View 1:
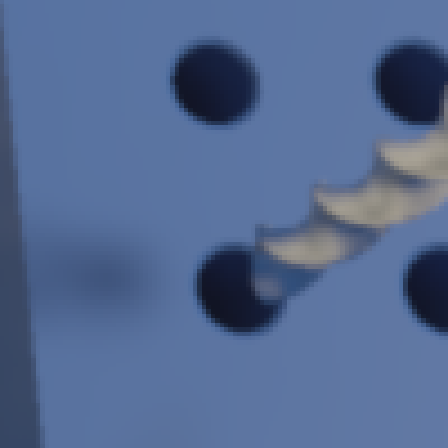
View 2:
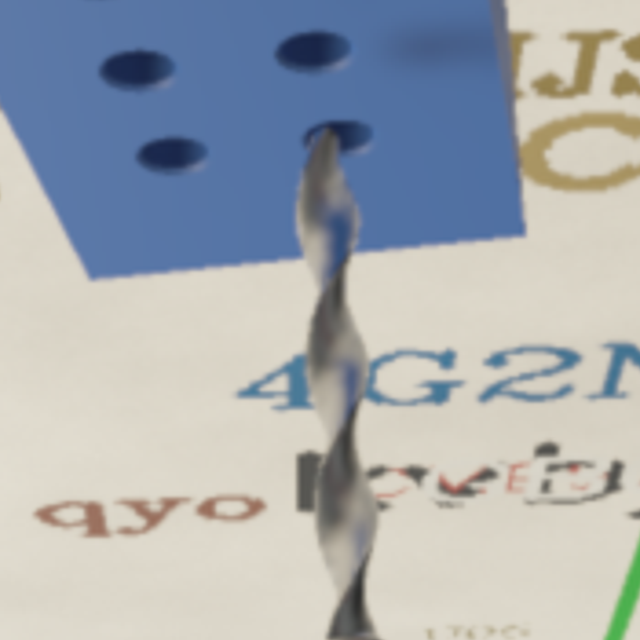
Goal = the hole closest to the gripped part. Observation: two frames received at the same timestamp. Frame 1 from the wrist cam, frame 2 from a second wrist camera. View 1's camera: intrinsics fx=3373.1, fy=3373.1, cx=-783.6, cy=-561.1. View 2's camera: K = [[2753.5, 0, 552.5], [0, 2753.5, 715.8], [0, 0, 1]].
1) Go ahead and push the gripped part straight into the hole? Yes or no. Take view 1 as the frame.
Yes. It's lined up and straight, so guide it straight in.
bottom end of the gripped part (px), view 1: [269, 265]
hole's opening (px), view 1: [238, 289]
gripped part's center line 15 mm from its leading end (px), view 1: [355, 206]
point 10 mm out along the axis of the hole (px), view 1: [291, 254]
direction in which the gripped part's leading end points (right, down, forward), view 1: [0.00, 0.42, 0.91]
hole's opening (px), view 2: [315, 53]
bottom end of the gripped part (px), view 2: [323, 143]
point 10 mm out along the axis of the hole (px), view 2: [324, 192]
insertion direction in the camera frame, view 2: [-0.08, -0.95, 0.29]
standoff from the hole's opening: 6.5 mm
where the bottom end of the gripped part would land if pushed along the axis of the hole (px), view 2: [318, 53]
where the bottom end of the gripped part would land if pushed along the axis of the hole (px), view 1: [235, 287]
